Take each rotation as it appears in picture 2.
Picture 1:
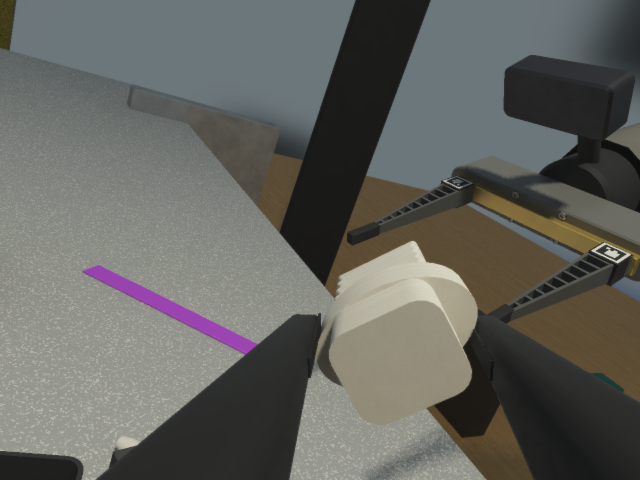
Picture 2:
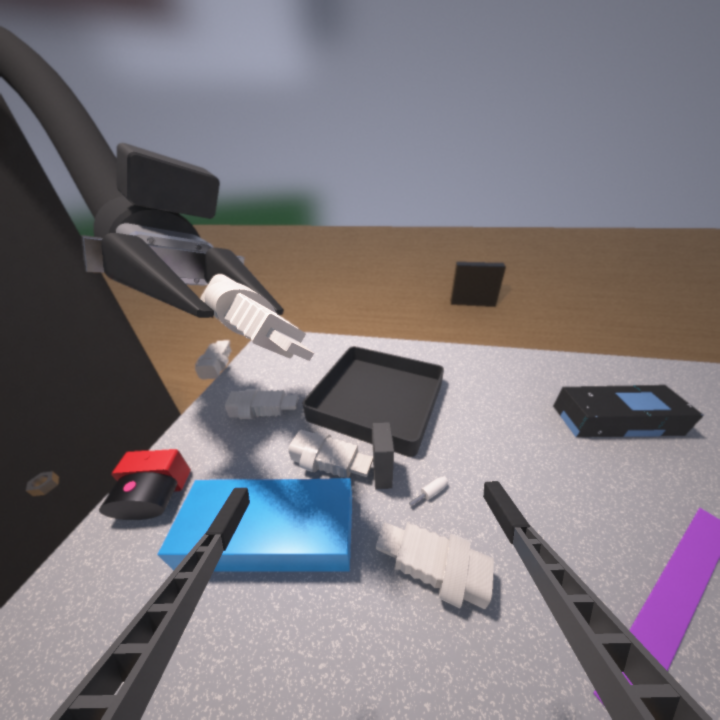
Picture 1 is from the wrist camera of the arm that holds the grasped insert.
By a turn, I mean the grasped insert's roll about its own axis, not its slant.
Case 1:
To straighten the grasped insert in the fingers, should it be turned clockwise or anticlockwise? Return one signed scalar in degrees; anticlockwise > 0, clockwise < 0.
27

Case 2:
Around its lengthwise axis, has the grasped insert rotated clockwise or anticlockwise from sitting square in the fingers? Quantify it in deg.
Clockwise, 27°
